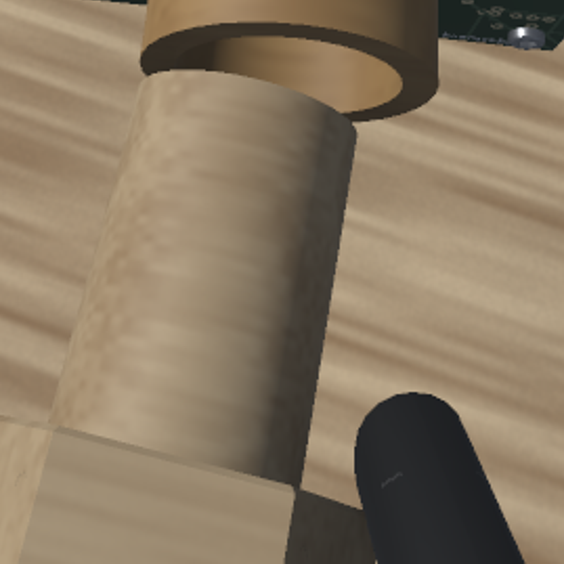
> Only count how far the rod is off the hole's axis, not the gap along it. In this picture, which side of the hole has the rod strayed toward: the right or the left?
It has strayed toward the left.

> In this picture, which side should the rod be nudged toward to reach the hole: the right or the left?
It should be nudged toward the right.

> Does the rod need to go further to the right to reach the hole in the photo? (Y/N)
Y

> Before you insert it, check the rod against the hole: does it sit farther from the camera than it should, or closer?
Farther

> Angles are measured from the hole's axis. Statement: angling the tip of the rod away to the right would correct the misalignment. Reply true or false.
false

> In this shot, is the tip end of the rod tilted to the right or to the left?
It's tilted to the right.

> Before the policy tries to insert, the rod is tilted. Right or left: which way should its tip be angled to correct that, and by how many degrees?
Left, 7.1 degrees
